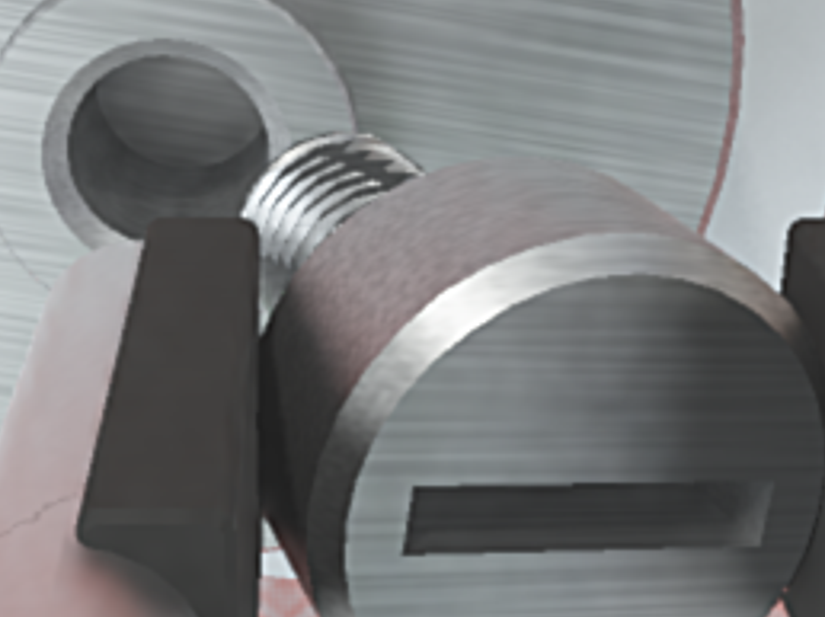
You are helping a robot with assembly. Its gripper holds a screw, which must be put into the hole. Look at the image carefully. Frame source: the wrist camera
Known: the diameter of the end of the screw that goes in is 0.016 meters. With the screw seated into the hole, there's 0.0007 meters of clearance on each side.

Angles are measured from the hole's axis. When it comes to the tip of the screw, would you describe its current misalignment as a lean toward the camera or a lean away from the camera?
Away
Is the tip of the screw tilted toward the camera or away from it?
away
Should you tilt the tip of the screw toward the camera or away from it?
toward
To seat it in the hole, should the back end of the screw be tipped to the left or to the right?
left
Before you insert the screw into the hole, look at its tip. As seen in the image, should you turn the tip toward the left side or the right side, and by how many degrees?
The right side, 16 degrees
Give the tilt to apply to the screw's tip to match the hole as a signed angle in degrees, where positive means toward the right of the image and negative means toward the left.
+16°
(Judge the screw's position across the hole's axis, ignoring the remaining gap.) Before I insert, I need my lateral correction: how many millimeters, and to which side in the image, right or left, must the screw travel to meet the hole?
13.9 mm, left
